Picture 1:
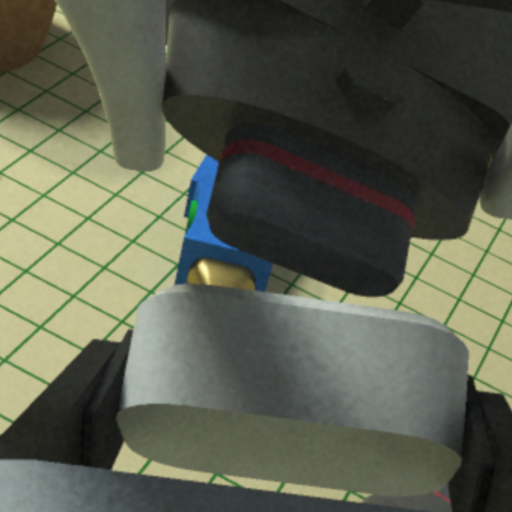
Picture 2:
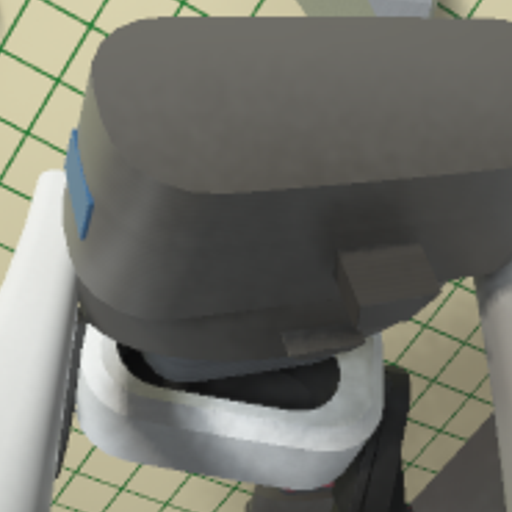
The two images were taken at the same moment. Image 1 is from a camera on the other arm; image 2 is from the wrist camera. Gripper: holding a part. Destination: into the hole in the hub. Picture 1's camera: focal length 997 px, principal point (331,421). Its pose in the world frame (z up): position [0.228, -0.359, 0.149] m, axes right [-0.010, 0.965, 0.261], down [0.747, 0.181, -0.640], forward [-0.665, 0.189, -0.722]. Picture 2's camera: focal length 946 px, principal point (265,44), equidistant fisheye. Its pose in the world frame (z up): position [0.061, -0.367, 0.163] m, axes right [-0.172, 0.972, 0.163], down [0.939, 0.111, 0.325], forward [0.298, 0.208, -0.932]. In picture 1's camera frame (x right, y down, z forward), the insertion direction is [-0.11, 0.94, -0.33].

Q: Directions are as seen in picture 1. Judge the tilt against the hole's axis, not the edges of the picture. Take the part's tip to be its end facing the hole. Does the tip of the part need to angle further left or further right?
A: Further right
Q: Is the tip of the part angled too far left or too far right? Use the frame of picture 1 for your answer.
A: Too far left
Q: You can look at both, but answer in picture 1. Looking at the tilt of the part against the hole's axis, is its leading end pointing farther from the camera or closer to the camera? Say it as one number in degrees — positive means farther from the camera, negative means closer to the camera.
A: 1
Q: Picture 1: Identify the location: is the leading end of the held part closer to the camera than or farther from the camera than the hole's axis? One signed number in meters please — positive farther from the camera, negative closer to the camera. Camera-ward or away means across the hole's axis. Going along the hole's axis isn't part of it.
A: -0.0022
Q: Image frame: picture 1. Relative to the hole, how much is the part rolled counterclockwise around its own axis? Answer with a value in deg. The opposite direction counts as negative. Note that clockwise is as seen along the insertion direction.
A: 23
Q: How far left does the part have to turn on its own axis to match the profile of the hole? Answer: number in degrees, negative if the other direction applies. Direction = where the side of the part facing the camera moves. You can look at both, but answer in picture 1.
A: 23
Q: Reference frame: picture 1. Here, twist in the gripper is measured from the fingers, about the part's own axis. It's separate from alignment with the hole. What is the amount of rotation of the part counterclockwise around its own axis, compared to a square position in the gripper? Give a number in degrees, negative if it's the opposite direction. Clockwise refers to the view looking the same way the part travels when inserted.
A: 18
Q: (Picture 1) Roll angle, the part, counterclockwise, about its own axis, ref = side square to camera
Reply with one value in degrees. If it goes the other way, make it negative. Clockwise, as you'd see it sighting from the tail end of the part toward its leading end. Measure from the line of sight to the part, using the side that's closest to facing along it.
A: 20
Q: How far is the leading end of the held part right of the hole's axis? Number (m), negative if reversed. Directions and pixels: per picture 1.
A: 0.0003
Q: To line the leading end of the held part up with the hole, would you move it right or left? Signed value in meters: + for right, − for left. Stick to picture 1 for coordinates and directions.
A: -0.0003
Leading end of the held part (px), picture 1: (305,257)
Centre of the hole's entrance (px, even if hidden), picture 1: (294,325)
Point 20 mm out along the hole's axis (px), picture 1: (313,187)
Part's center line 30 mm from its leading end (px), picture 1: (346,62)
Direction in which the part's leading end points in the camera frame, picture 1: [-0.18, 0.93, -0.32]
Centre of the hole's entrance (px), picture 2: (230,357)
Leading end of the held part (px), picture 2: (243,339)
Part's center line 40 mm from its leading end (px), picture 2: (359,128)
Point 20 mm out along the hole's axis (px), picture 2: (263,273)
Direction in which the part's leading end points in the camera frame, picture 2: [-0.28, 0.71, 0.64]
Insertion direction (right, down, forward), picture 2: [-0.22, 0.74, 0.64]
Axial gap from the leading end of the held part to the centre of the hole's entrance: 0.0085 m
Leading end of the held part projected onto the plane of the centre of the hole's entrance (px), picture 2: (230,371)
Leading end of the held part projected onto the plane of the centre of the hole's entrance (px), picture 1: (297,318)
